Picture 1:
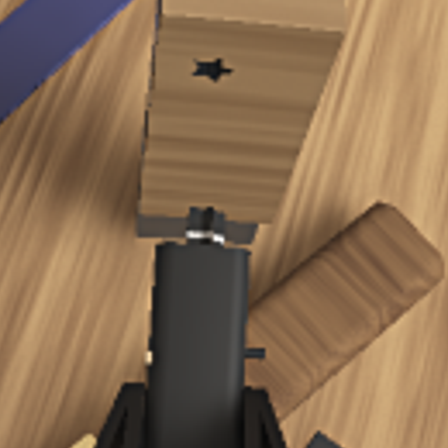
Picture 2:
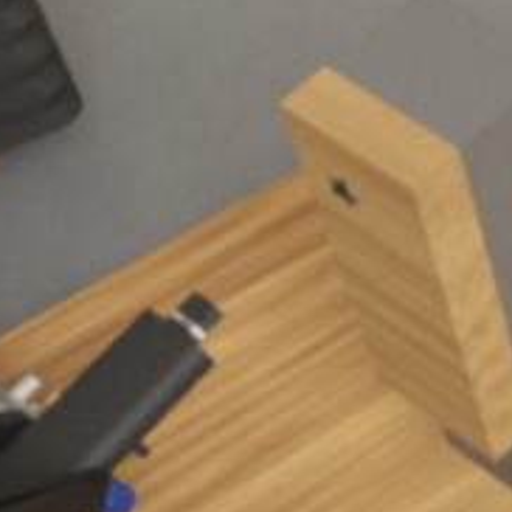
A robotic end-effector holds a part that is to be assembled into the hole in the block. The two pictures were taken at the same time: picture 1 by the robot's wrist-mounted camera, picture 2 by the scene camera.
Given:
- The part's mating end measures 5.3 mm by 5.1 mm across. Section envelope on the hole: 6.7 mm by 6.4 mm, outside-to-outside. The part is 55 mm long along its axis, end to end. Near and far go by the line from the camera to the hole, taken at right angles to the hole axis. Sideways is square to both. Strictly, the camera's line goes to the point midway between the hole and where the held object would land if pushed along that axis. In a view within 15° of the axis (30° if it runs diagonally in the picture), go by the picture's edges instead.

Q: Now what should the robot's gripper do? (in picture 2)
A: Swing the part's tail end 5° toward the top of the picture and 7° toward the viewer, pivoting on its tip. Then guide it straight in.
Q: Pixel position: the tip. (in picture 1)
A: [205, 211]
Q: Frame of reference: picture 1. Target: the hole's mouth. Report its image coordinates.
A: [211, 69]
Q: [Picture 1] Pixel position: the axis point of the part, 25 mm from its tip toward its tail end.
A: [194, 396]
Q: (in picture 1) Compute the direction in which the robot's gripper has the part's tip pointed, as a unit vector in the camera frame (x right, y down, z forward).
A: [0.05, -0.99, 0.16]
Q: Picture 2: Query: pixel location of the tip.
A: [211, 304]
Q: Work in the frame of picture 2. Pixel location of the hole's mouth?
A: [342, 192]
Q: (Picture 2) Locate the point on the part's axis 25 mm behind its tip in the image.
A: [62, 456]
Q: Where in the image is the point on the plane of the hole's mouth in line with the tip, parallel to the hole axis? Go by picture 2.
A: [342, 191]
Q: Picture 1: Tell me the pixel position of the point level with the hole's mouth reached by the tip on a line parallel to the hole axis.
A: [211, 69]
